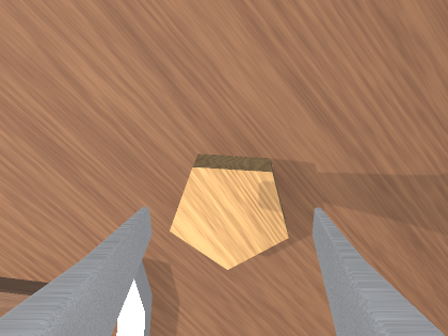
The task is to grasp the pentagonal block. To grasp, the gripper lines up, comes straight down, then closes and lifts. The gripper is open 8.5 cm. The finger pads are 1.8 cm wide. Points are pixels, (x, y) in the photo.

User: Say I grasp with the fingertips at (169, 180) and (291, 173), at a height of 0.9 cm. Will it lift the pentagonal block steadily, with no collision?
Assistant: Yes.
